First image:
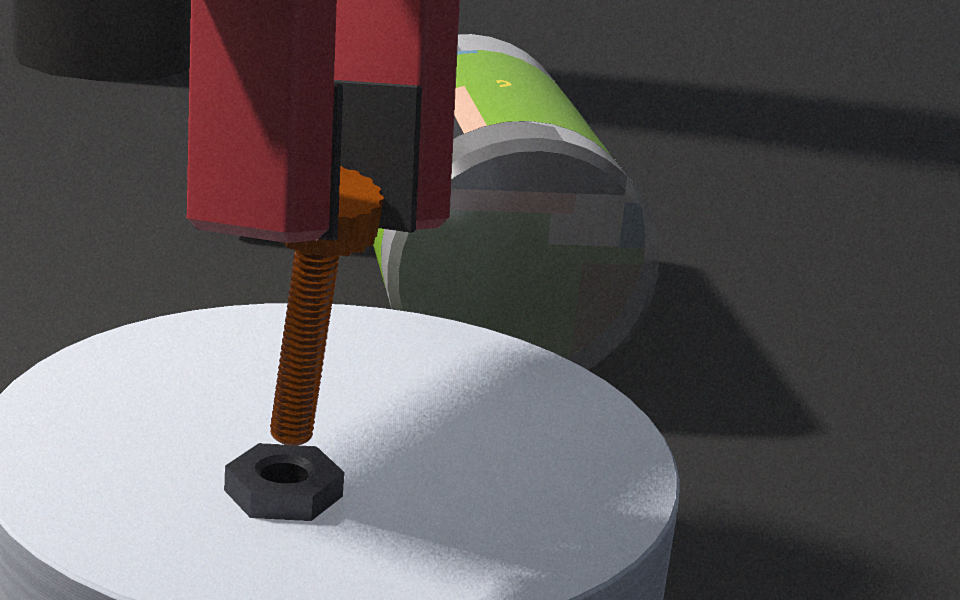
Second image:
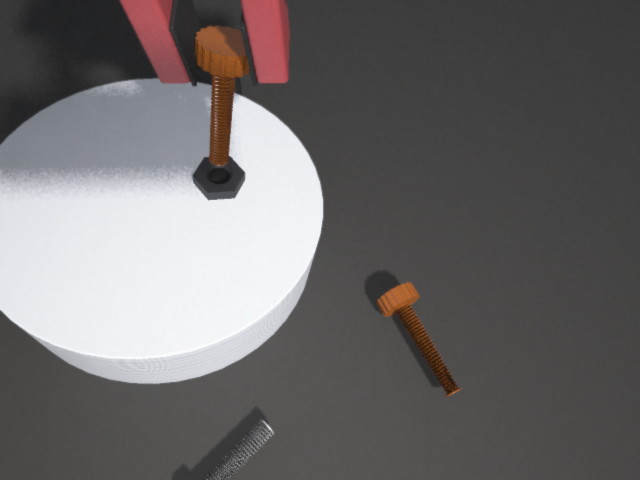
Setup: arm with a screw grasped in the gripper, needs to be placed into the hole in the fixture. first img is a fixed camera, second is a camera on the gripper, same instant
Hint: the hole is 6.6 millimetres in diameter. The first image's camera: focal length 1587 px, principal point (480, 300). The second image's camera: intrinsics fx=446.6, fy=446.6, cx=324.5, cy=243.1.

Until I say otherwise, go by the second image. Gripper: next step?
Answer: Swing the screw's upper end 5.6 degrees left and 8.5 degrees to the near side, pivoting on its leading end. Shift the screw 0.08 cm to the near side. Then push it straight in.
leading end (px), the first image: (291, 433)
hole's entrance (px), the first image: (284, 468)
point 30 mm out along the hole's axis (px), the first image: (295, 268)
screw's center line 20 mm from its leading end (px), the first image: (308, 311)
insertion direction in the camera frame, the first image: [-0.09, 0.92, 0.38]
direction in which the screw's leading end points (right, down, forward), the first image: [-0.18, 0.84, 0.51]
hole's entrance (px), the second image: (219, 173)
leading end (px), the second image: (218, 159)
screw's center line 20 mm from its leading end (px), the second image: (222, 104)
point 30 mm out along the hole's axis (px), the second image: (213, 101)
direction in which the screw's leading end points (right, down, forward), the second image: [-0.22, 0.62, 0.75]
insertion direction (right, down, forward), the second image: [-0.16, 0.49, 0.86]
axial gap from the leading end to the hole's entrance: 0.58 cm
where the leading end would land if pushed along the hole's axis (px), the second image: (219, 171)
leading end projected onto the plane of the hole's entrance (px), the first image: (289, 471)

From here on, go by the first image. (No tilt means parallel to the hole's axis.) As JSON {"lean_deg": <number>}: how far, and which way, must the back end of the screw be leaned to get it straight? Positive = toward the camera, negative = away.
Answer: {"lean_deg": -9.4}

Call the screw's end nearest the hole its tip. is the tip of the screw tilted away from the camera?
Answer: yes

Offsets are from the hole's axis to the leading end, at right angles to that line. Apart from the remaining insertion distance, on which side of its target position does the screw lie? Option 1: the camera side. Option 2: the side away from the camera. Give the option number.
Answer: 1

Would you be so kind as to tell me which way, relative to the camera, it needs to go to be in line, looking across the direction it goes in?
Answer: Away from the camera
